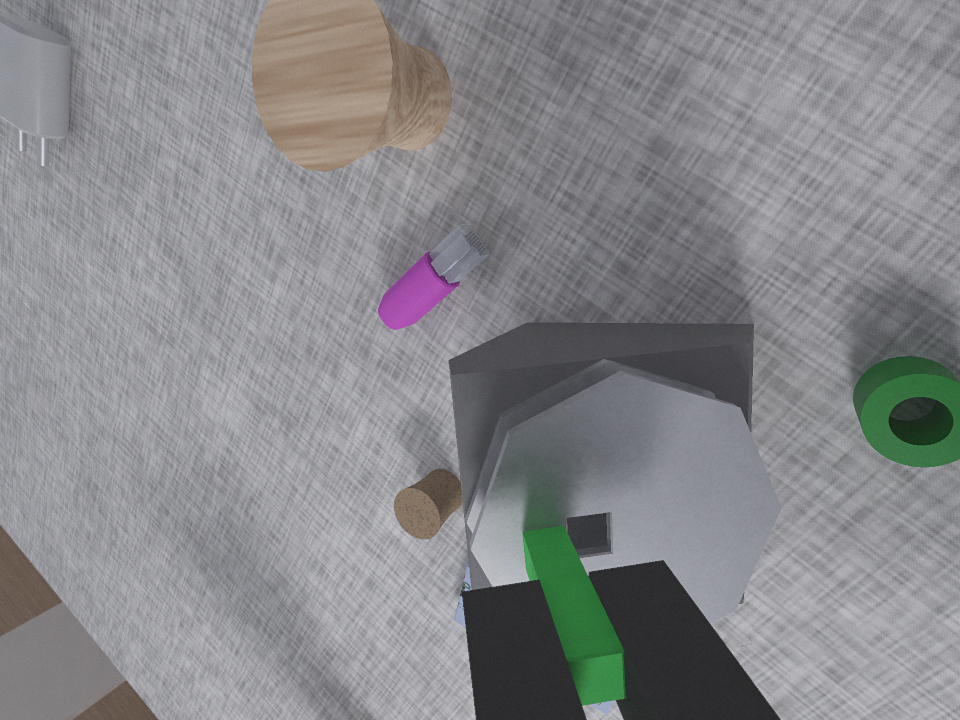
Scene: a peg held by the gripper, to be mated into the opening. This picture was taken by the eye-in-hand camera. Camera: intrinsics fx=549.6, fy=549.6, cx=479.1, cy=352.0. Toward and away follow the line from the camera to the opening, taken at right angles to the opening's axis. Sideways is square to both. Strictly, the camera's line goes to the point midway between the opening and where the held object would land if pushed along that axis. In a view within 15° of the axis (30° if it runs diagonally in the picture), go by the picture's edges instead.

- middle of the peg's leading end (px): [544, 546]
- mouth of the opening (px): [589, 535]
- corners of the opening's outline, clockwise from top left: [567, 518], [610, 513], [611, 552], [569, 558]
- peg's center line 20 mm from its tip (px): [568, 609]
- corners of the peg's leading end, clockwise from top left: [521, 530], [563, 524], [566, 561], [525, 568]
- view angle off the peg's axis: 34 deg
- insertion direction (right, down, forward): [-0.10, -0.21, 0.97]
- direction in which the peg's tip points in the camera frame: [-0.10, -0.21, 0.97]

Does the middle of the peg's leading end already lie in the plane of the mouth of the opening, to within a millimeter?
yes
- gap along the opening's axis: 0.1 mm
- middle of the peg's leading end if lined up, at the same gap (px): [590, 536]
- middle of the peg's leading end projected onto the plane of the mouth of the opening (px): [544, 546]

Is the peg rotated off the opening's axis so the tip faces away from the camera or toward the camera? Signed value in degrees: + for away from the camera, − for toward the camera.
0
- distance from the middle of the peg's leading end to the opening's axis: 10.0 mm
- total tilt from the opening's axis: 0 deg
